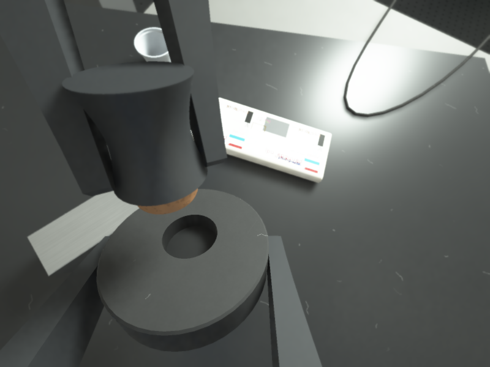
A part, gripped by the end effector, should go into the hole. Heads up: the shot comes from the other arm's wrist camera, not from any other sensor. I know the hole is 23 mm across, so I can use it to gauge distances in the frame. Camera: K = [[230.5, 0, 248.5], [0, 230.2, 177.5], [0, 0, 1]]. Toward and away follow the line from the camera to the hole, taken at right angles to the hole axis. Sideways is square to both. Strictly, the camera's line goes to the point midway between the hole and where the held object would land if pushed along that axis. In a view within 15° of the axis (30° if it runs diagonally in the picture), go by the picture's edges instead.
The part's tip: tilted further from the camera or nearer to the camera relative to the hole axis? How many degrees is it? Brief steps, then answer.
Tip at (167, 193)
30 mm back along its center line: (142, 105)
If it were straight, that would be at (142, 105)
The difference has a component of 0.0 px nearer to the camera
At about 1.35 px/mm, that's 0.0 / 1.35 = 0.0 mm
Its tail end leans asin(0.0 / 30) = 0° that way
Answer: 0°

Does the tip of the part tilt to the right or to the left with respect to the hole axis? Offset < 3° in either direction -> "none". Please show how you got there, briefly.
Tip at (167, 193)
30 mm back along its center line: (142, 105)
If it were straight, that would be at (142, 105)
The difference has a component of 0.0 px to the left
At about 4.2 px/mm, that's 0.0 / 4.2 = 0.0 mm
Its tail end leans asin(0.0 / 30) = 0° that way
Answer: none

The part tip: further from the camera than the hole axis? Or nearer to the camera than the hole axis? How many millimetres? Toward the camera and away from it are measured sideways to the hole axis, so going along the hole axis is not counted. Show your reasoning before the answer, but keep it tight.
Tip at (167, 193), hole at (190, 234)
Gap along the axis ≈ 27.5 mm
Pushed straight in, it lands at (182, 243)
Its miss has a component of 5.9 px nearer to the camera
Scale that way ≈ 1.88 px/mm
Offset = 5.9 / 1.88 = 3.1 mm
Answer: Nearer, 3.1 mm

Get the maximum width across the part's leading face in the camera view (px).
61 px

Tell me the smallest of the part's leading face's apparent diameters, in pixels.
36 px

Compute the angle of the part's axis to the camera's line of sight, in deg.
51°

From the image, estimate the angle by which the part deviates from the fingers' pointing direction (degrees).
33°

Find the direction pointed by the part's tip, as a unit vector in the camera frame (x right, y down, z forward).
[0.00, 0.79, 0.62]

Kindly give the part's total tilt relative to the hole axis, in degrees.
0°
